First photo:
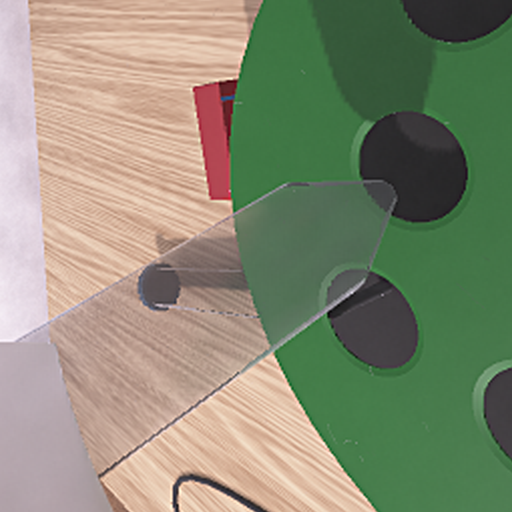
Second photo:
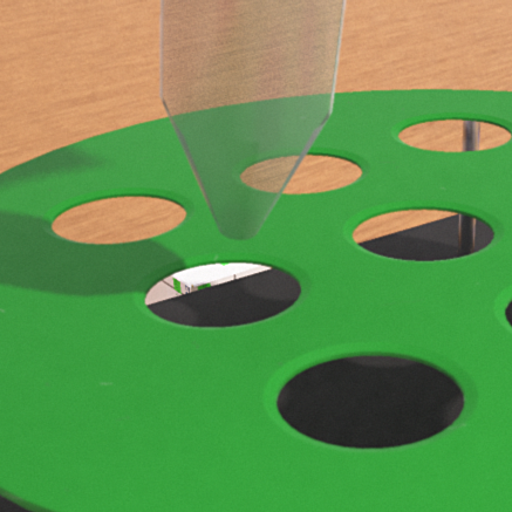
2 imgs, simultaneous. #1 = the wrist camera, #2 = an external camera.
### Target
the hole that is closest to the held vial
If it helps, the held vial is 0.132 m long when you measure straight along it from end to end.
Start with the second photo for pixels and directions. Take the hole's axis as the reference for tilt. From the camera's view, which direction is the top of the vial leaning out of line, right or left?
Right
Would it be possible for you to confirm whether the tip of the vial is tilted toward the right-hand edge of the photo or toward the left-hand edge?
It is tilted toward the left-hand edge.
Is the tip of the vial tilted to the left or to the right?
The tip is tilted to the left.
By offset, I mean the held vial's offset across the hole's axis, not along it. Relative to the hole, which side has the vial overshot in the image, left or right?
Right
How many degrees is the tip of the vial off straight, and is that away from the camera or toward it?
11.7°, away from the camera
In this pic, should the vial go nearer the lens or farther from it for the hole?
Farther
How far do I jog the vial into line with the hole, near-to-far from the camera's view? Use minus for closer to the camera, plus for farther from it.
+2 mm
